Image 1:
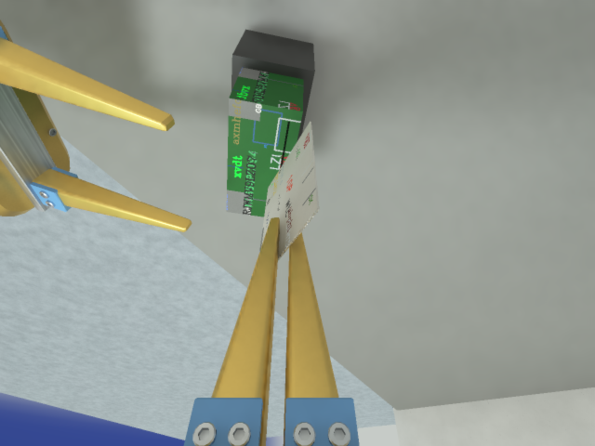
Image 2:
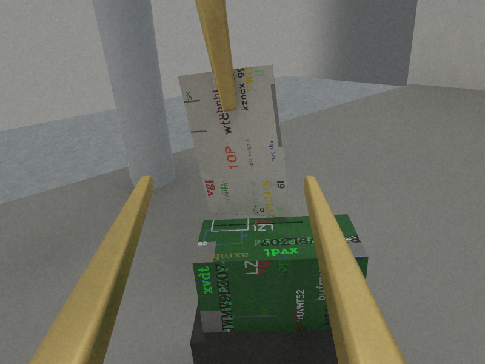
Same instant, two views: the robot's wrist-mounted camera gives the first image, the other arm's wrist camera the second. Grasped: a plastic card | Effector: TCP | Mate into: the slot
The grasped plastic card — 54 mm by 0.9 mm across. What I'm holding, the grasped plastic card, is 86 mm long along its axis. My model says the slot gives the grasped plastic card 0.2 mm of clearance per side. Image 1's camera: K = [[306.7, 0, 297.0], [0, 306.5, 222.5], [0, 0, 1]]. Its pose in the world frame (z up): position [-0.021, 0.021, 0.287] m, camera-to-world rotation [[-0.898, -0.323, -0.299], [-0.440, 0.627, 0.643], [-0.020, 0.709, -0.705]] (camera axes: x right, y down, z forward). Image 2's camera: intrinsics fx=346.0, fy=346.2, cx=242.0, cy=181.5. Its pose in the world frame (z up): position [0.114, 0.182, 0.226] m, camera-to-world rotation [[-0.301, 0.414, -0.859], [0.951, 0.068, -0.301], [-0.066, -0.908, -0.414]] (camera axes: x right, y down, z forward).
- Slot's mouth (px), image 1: (282, 159)
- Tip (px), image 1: (288, 157)
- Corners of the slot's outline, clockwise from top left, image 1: (287, 123), (289, 123), (278, 189), (276, 189)
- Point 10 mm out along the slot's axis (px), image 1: (281, 168)
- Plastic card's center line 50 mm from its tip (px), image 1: (285, 203)
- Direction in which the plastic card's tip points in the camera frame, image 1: [0.00, -0.64, 0.77]
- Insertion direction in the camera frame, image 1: [0.02, -0.71, 0.71]
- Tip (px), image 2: (248, 214)
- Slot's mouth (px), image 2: (258, 223)
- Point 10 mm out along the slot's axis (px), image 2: (257, 209)
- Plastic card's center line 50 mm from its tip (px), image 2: (234, 137)
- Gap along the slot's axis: 4.9 mm
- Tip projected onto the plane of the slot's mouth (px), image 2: (249, 221)
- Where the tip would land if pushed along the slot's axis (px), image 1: (288, 152)
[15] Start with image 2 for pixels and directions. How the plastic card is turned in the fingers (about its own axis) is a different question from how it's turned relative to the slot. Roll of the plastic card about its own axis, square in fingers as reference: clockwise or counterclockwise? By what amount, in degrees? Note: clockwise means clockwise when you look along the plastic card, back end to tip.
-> Clockwise, 31°
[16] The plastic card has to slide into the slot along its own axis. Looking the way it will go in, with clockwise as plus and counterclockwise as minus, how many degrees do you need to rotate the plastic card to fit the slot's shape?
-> -20°
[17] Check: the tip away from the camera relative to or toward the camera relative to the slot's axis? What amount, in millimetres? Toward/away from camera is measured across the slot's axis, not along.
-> Away, 3.3 mm
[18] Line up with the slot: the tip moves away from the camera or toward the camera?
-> Toward
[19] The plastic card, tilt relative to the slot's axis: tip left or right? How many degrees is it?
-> Right, 6°
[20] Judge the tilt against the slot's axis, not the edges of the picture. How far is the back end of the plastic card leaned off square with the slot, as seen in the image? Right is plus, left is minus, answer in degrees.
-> -6°
